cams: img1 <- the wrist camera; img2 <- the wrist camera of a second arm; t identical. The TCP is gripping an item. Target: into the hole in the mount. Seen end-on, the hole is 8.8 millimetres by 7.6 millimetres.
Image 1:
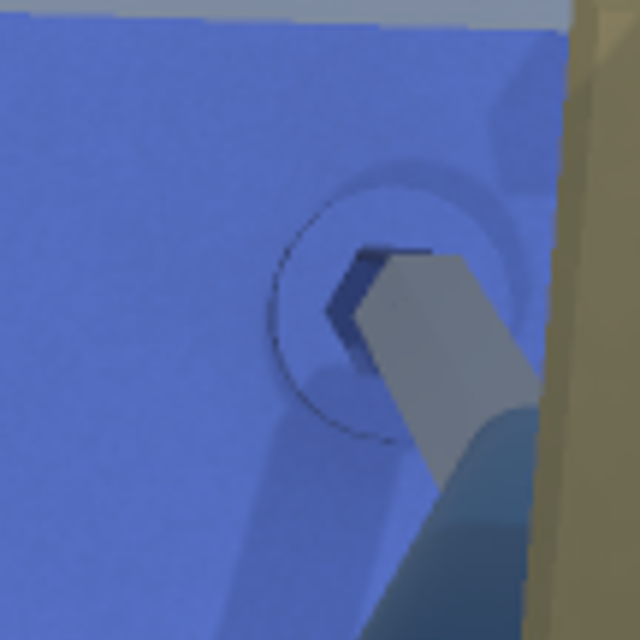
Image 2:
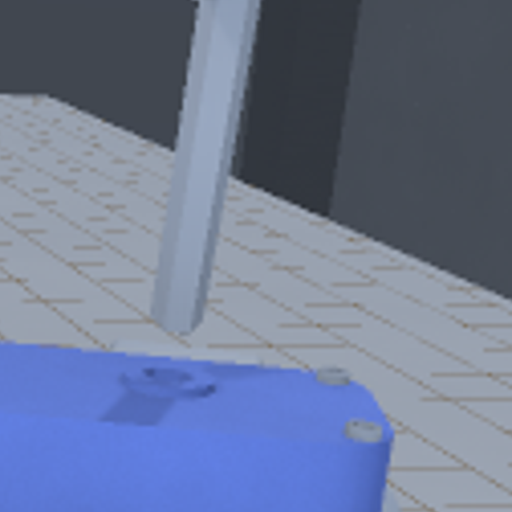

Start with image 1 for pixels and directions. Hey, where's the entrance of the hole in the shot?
(394, 311)

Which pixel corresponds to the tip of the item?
(420, 313)

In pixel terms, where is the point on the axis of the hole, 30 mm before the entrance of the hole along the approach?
(491, 267)

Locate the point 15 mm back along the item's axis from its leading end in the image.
(466, 395)

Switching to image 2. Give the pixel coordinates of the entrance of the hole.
(168, 374)

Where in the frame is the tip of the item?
(175, 320)

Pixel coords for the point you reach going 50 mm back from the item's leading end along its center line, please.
(225, 26)

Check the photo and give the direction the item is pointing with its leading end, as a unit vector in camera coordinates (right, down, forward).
[-0.05, 0.77, 0.64]

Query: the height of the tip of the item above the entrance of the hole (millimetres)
9 mm

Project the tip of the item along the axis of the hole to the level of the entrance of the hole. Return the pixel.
(168, 376)

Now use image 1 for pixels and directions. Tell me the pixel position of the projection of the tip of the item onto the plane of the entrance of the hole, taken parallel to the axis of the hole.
(394, 324)

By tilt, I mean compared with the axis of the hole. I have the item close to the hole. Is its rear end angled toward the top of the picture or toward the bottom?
Bottom
